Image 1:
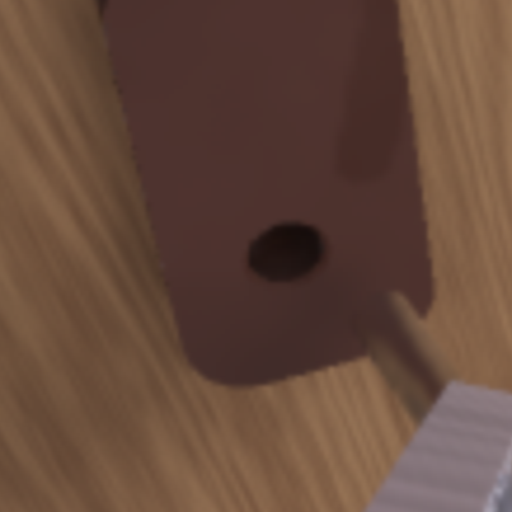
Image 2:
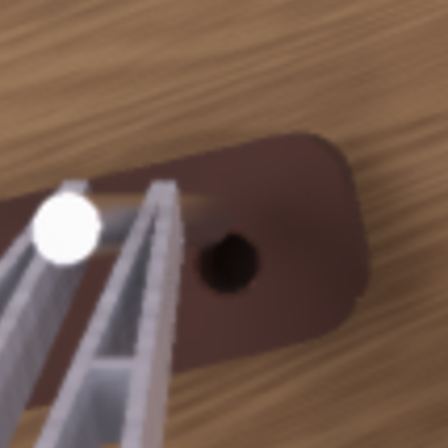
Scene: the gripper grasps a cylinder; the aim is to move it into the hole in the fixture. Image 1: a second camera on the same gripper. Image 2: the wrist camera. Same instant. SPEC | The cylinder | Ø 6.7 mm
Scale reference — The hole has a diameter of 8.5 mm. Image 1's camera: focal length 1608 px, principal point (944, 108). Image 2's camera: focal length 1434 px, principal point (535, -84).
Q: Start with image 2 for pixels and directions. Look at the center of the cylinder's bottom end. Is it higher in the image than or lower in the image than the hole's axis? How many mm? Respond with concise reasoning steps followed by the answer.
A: Tip at (207, 219), hole at (227, 263)
Gap along the axis ≈ 13.9 mm
Pushed straight in, it lands at (225, 211)
Its miss has a component of 52.8 px toward the top of the picture
Scale that way ≈ 7.14 px/mm
Offset = 52.8 / 7.14 = 7.4 mm
=> 7.4 mm higher
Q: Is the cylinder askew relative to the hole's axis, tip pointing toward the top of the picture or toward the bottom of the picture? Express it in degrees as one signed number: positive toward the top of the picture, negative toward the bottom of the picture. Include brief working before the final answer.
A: Tip at (207, 219)
30 mm back along its center line: (121, 225)
If it were straight, that would be at (156, 242)
The difference has a component of 17.0 px toward the top of the picture
At about 9.03 px/mm, that's 17.0 / 9.03 = 1.9 mm
Its rear end leans asin(1.9 / 30) = 4° that way, so its tip points toward the bottom of the picture
=> -4
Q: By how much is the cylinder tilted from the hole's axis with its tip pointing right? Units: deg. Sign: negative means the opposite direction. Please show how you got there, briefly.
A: Tip at (207, 219)
30 mm back along its center line: (121, 225)
If it were straight, that would be at (156, 242)
The difference has a component of 36.5 px left
At about 8.93 px/mm, that's 36.5 / 8.93 = 4.1 mm
Its rear end leans asin(4.1 / 30) = 8° that way, so its tip points right
=> 8
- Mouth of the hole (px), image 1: (287, 255)
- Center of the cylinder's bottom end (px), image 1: (380, 316)
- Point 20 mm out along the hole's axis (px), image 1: (324, 358)
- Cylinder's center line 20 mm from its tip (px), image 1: (441, 405)
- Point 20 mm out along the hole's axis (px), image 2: (200, 282)
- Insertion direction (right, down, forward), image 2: [-0.04, 0.12, 0.99]
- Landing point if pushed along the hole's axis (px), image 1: (352, 248)
